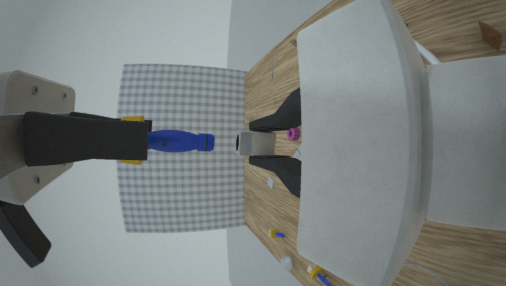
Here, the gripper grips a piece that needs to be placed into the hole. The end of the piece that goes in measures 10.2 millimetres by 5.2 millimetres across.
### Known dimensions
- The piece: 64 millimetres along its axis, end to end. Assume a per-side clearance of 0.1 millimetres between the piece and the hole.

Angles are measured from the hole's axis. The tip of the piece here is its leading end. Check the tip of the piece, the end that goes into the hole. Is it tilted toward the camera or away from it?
Away from it
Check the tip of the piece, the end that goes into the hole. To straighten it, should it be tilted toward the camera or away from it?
Toward the camera
